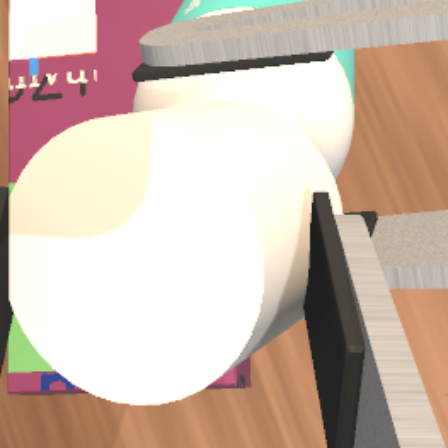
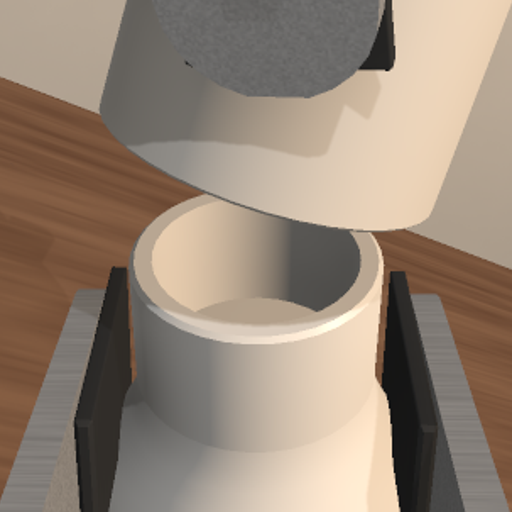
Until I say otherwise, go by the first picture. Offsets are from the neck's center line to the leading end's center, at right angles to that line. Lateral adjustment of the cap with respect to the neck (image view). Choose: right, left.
Left
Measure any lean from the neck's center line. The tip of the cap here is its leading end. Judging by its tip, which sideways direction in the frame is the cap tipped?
Right
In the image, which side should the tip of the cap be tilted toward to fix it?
Left
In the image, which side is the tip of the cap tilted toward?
Right
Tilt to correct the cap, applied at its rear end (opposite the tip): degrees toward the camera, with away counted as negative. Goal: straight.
-10°
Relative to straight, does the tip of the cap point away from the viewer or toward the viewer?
away
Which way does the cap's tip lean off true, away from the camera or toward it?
Away
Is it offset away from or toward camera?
Toward
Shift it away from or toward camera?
Away
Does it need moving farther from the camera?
Yes.
